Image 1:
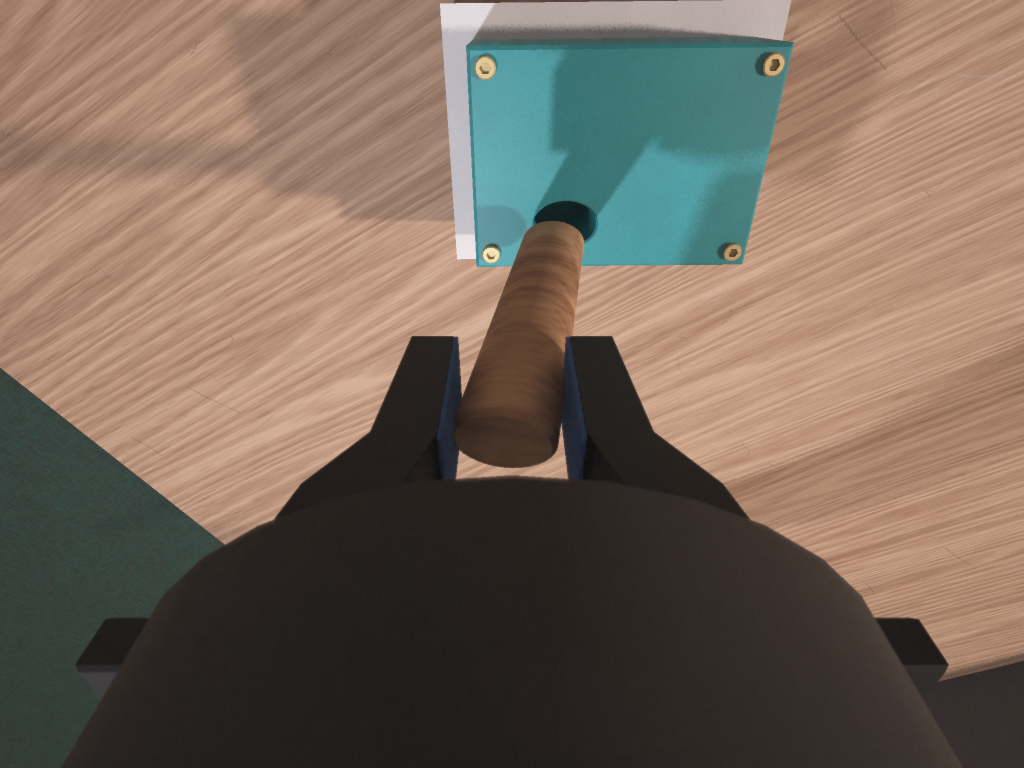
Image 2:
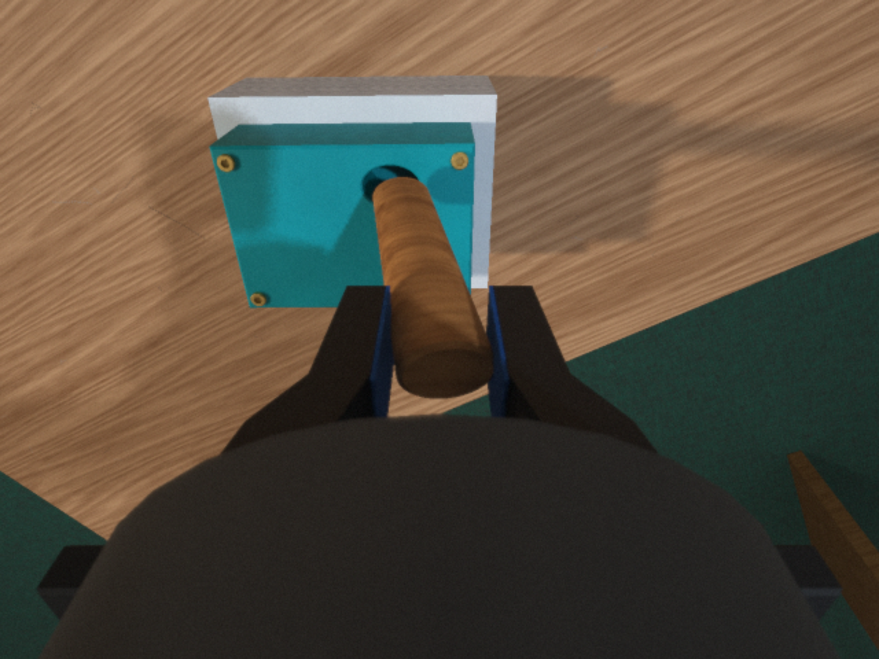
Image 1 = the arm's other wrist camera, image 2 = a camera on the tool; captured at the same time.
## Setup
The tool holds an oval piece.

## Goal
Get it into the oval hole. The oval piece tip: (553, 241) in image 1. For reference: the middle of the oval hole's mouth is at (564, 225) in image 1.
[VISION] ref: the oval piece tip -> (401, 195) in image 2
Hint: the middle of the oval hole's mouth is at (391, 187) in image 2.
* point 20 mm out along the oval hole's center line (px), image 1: (569, 245)
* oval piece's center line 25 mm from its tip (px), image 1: (545, 271)
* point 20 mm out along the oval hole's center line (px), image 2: (386, 207)
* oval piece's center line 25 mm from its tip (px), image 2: (408, 222)
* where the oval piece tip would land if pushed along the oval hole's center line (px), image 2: (403, 184)
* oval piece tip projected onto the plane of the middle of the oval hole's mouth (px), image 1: (551, 228)
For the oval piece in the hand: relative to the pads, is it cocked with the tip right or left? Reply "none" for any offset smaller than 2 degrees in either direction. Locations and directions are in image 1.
right
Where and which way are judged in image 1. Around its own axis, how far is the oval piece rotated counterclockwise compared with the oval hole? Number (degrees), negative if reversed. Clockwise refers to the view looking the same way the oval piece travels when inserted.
-0.5
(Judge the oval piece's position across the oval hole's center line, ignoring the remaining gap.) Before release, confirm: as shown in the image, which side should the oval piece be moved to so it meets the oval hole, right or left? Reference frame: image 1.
Right
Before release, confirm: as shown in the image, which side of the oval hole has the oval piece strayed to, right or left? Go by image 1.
Left
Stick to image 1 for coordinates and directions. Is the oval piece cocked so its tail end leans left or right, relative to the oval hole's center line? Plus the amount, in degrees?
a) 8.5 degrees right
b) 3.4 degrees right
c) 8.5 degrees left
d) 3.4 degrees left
c
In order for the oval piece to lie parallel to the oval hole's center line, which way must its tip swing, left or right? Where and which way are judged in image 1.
left
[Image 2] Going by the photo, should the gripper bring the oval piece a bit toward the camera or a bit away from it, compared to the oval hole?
A bit away from the camera, 2.2 mm.
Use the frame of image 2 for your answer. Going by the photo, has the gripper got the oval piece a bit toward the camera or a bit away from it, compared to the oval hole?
A bit toward the camera, 2.2 mm.
